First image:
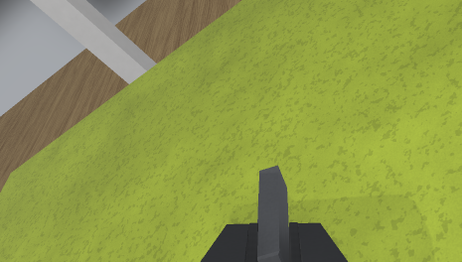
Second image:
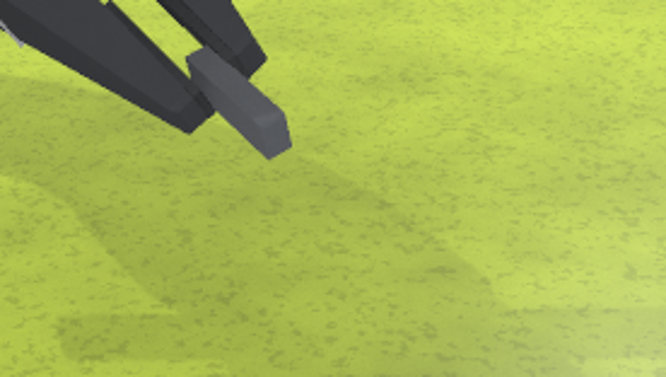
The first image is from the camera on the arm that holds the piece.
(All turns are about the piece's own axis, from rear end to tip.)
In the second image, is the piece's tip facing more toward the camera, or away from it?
toward

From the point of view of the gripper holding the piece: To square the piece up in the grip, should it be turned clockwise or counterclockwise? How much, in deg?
19° clockwise

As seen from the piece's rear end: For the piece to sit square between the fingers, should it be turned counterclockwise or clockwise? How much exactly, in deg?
19° clockwise

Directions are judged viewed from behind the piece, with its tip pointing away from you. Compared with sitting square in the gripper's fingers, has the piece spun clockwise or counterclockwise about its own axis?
counterclockwise

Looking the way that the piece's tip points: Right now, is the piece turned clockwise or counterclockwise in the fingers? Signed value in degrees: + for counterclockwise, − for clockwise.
19
